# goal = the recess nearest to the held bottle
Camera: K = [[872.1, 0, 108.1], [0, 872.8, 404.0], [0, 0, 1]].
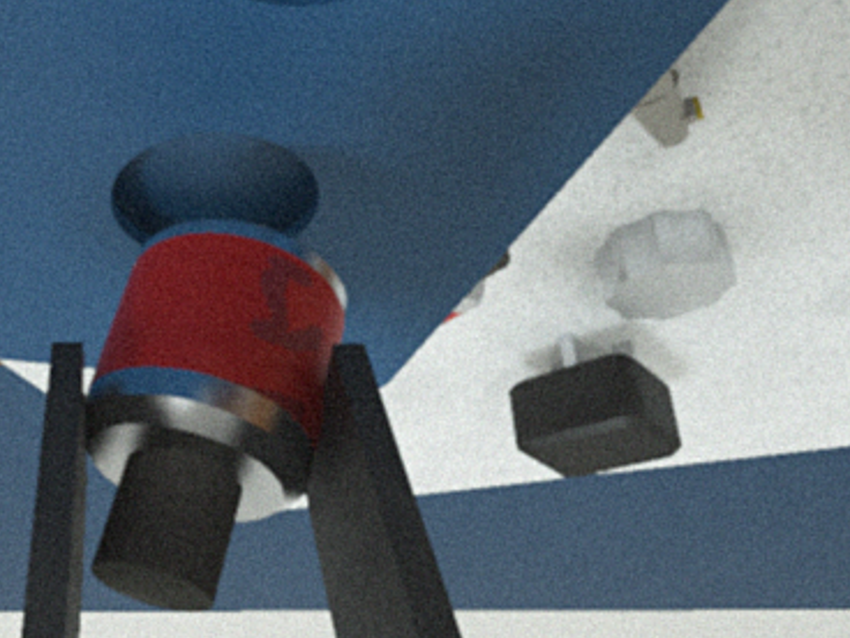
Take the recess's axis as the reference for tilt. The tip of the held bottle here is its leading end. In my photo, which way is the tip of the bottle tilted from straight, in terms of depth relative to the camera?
Away from the camera

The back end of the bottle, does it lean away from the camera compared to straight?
No

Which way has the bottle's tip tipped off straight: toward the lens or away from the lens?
Away from the lens, by 4.9°.

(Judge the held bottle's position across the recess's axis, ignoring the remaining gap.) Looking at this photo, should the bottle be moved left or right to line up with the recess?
It should be moved left.

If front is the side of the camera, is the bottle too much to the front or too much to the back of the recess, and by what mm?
Too much to the front, 5.6 mm.

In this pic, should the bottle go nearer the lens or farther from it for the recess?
Farther

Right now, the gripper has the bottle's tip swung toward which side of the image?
Right

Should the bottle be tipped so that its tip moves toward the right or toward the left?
Its tip should move toward the left.

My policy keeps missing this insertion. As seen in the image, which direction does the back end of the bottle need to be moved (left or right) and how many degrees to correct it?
Right, 13.1 degrees
